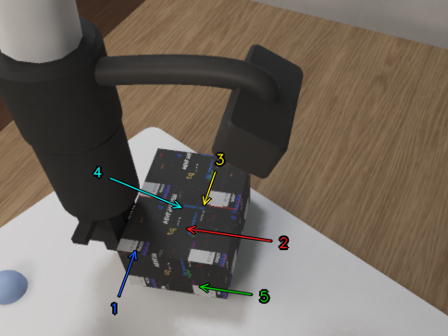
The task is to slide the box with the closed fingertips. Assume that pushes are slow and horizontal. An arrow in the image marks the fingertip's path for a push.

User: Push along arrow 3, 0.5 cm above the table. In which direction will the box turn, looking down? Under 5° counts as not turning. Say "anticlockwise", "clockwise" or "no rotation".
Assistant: no rotation

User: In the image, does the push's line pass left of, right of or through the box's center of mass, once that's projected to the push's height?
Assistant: Through it

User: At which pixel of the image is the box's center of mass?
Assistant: (191, 221)

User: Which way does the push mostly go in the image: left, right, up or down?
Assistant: down

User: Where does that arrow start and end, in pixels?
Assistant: From (215, 171) to (204, 204)
